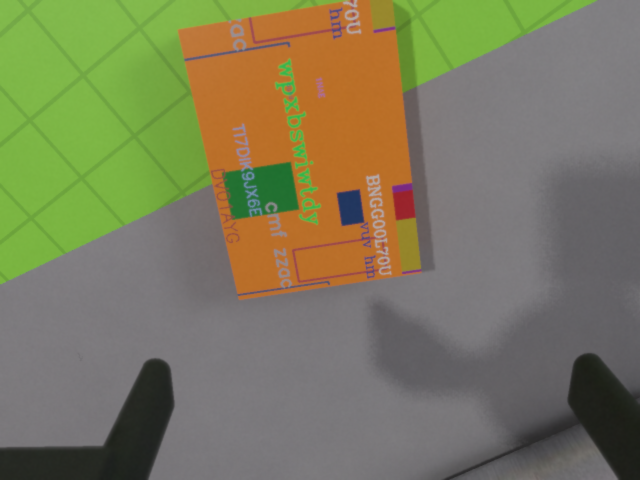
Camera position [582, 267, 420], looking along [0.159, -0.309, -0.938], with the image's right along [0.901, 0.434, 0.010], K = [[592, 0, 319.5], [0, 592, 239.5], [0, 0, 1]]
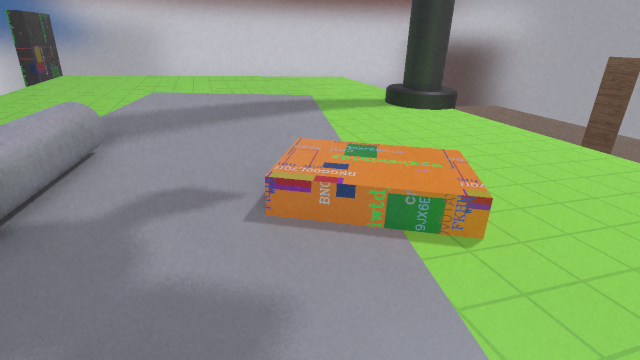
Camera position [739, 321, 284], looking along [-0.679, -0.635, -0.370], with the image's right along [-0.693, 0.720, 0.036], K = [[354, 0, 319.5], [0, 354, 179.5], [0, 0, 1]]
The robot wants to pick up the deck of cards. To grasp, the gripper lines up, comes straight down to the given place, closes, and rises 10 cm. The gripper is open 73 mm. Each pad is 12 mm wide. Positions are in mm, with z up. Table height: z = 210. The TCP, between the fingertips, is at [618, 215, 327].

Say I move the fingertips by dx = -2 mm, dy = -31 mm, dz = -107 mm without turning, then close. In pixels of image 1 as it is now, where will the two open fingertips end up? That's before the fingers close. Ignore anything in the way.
[203, 281] and [401, 279]

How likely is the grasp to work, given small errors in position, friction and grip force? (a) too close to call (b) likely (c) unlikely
c

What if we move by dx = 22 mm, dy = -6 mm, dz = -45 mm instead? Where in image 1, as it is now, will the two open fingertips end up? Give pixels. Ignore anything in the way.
[281, 334] and [556, 331]

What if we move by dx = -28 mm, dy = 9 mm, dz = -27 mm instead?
[94, 230] and [433, 226]

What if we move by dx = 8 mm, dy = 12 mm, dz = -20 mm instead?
[251, 300] and [595, 296]

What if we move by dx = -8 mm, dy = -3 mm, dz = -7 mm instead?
[137, 359] and [510, 354]

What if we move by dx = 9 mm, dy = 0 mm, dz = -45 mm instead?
[246, 297] and [528, 294]

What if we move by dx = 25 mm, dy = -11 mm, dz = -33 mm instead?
[282, 379] and [574, 375]
